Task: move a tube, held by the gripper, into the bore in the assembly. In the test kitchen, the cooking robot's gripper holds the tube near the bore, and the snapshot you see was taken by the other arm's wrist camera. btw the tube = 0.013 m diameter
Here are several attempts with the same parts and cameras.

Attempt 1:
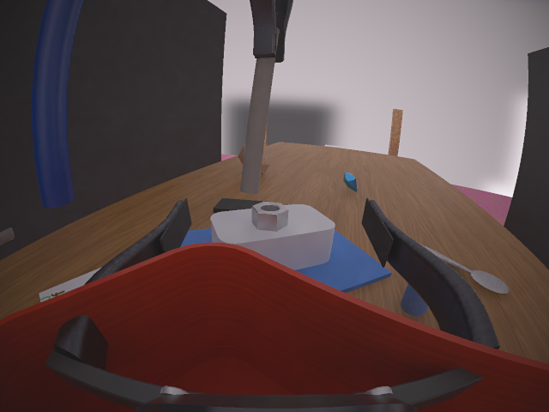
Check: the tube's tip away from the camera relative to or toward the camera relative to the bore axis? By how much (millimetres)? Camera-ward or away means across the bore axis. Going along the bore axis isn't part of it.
4 mm away
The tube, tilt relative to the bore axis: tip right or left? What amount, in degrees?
5° left
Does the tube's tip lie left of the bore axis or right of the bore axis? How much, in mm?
15 mm left
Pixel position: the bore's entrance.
[270, 207]
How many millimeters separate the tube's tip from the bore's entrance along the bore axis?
10 mm

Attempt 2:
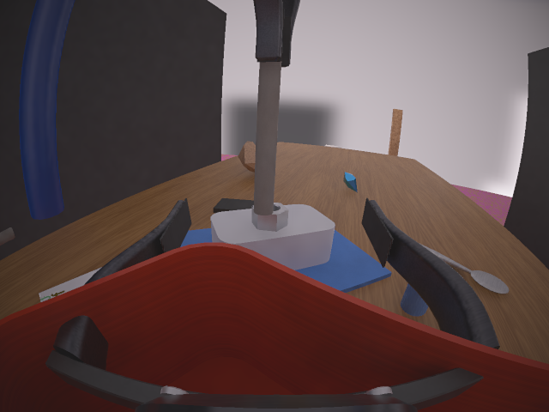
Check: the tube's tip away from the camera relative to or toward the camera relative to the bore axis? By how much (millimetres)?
9 mm toward
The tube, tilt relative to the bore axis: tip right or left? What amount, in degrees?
0°
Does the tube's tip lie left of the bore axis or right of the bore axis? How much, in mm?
4 mm left
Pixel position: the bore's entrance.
[270, 207]
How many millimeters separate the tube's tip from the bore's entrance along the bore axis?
0 mm

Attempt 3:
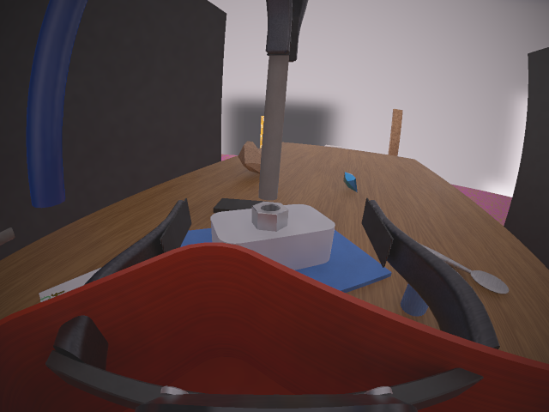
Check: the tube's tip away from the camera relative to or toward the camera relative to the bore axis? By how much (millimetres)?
1 mm toward
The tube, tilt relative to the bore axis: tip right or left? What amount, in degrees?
2° left
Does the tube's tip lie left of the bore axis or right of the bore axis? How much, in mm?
2 mm left
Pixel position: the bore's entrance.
[270, 207]
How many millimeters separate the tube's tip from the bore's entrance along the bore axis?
8 mm

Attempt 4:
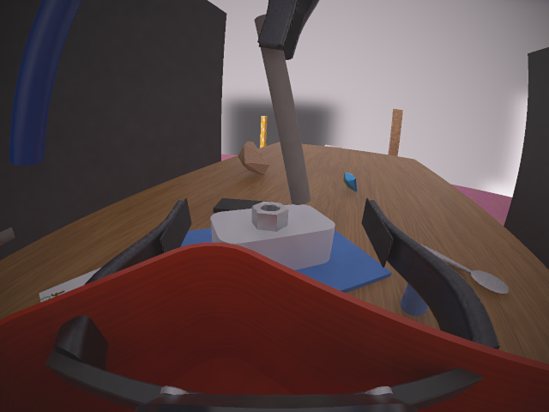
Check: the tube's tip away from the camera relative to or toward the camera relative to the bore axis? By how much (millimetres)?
8 mm toward
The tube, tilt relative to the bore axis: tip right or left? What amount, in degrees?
14° right
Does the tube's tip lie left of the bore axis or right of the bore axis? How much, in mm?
21 mm right
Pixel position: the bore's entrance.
[270, 207]
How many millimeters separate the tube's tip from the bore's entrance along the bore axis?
9 mm

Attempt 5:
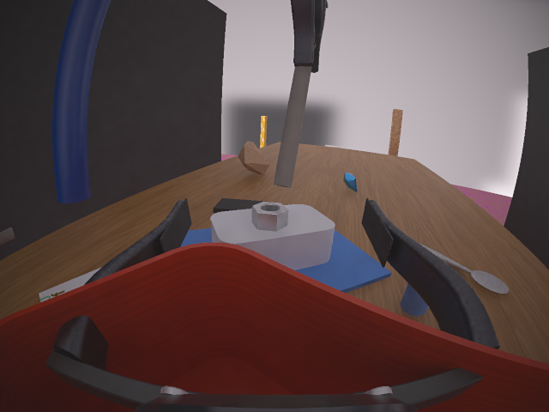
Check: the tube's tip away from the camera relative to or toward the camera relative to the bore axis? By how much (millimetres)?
6 mm away
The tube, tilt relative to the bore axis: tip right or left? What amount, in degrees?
7° left
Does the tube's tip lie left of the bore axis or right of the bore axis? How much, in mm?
8 mm right
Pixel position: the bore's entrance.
[270, 207]
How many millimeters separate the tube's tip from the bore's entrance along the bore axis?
14 mm

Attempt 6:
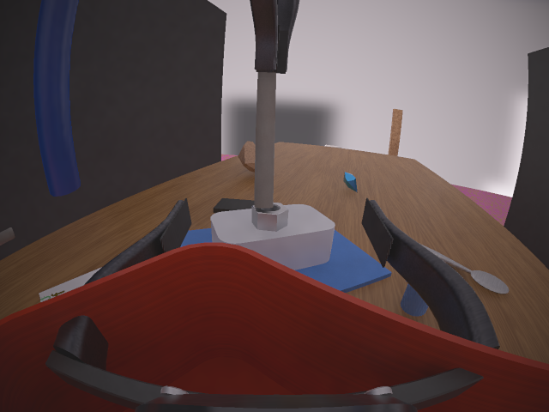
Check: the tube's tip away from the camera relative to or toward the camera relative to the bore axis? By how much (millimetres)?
3 mm toward
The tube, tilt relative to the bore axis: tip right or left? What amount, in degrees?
1° right
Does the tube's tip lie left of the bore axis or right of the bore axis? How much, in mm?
5 mm left
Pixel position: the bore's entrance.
[270, 207]
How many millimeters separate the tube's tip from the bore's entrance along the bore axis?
2 mm

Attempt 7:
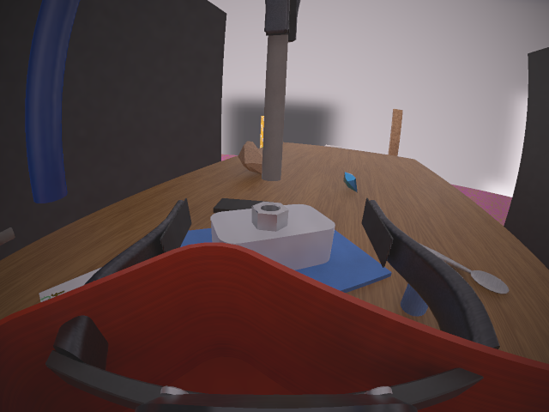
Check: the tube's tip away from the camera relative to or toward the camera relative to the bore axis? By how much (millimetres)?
0 mm
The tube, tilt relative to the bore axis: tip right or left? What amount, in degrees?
0°
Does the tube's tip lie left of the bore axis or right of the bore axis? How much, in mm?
0 mm
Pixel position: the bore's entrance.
[270, 207]
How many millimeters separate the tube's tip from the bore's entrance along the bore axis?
21 mm

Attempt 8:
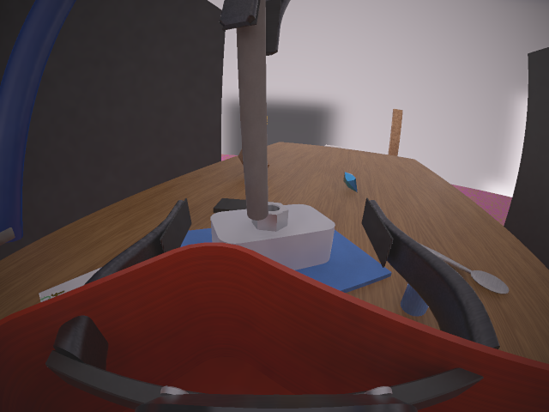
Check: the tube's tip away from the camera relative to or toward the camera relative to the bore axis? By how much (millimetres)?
23 mm toward
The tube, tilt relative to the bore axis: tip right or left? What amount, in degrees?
3° right
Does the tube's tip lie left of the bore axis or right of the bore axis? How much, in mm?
8 mm left
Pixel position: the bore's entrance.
[270, 207]
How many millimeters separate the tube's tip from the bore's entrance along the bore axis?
4 mm
